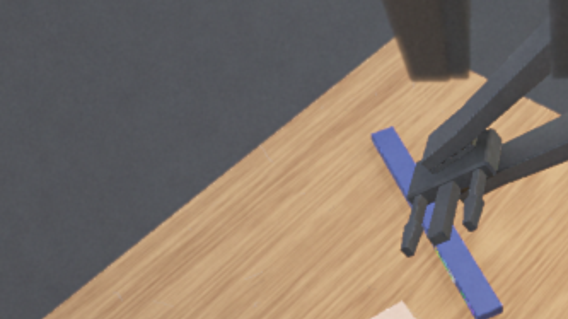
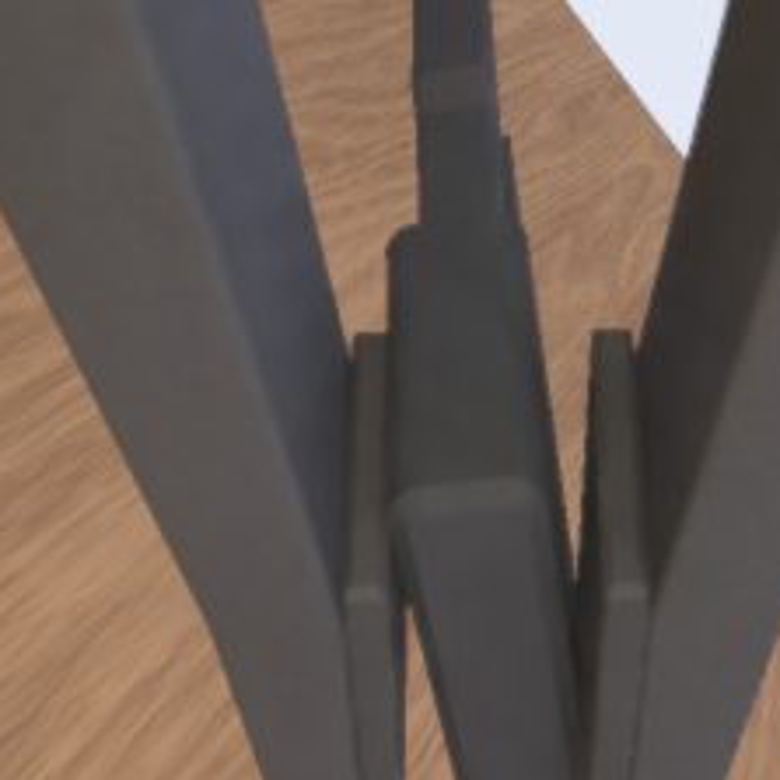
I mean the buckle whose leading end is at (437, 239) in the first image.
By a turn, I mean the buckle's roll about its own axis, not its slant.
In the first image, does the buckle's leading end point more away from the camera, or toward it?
Toward
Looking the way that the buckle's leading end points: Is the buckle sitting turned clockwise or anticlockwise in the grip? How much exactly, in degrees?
8 degrees anticlockwise
